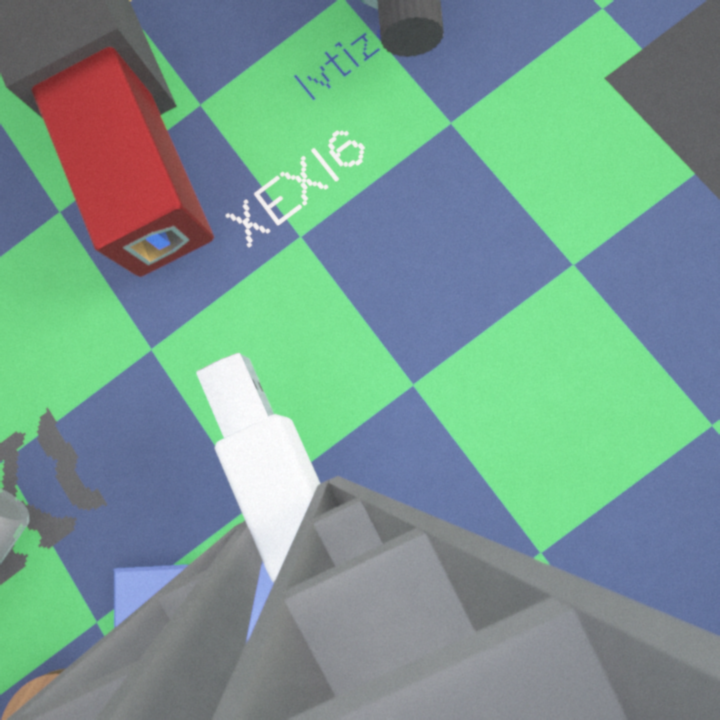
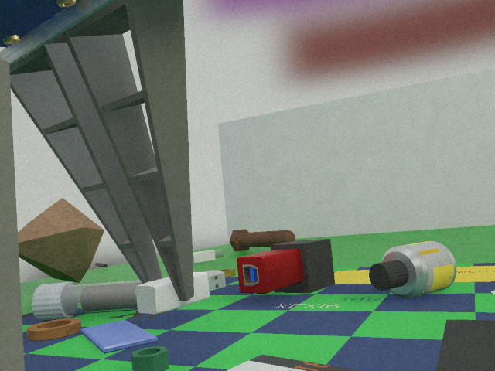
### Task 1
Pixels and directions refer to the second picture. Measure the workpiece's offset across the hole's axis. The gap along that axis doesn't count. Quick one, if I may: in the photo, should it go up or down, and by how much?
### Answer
Down, 1.6 mm

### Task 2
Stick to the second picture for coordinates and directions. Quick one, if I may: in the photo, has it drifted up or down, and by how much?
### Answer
Up, 1.6 mm

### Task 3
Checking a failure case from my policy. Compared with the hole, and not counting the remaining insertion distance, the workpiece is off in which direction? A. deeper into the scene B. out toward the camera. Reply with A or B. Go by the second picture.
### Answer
B

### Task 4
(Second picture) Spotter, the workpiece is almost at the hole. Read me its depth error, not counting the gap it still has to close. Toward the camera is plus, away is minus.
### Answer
+3.2 mm

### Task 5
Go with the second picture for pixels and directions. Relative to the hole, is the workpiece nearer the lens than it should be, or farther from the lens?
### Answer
Nearer
